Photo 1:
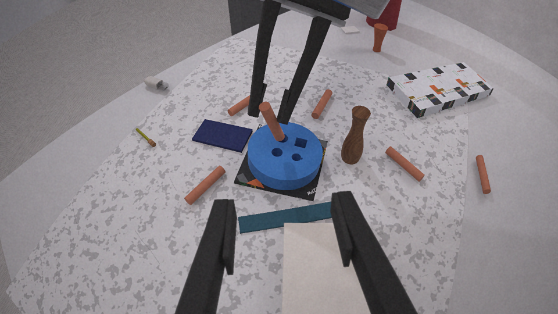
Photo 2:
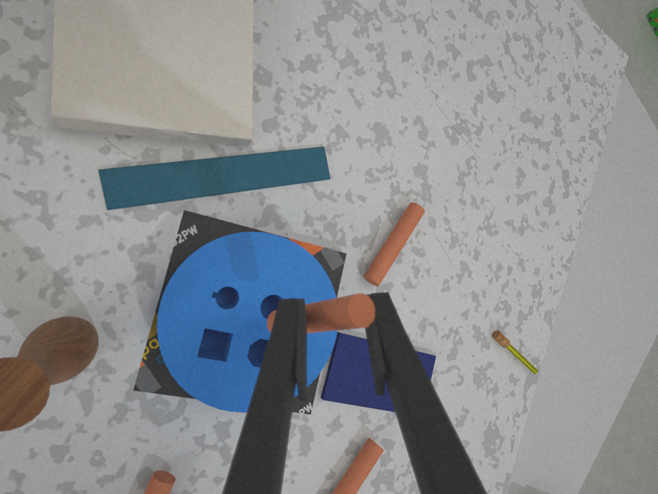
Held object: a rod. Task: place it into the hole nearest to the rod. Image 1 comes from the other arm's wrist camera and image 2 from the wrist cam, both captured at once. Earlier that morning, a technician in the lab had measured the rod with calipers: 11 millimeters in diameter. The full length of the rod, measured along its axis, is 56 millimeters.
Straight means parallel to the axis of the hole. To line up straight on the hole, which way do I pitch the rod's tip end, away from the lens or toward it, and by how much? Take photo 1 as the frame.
Toward the lens, 12°

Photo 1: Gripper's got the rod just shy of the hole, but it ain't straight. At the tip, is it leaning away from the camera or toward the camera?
Away

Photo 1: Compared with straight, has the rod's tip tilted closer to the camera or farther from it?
Farther from the camera.

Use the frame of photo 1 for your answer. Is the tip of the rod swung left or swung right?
It's swung right.

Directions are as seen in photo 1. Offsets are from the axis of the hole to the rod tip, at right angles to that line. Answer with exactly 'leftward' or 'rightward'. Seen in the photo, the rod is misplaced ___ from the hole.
rightward

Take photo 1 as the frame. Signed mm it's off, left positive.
-1.1 mm

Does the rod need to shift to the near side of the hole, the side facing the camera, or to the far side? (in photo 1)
near

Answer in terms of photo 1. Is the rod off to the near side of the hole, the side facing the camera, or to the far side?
far
